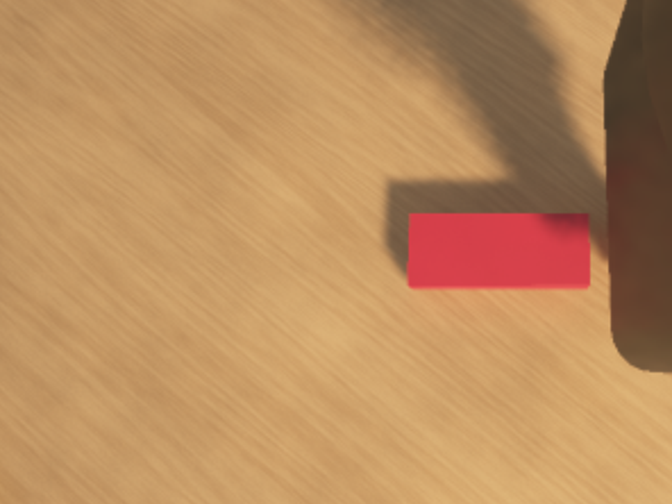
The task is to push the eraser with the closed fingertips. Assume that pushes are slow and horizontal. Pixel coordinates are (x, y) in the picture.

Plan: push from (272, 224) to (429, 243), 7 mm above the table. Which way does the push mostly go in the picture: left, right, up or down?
right

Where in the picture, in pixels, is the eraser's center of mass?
(499, 252)

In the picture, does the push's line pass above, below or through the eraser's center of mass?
Through it

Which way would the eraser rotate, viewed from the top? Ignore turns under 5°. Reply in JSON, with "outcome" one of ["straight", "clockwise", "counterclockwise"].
{"outcome": "straight"}
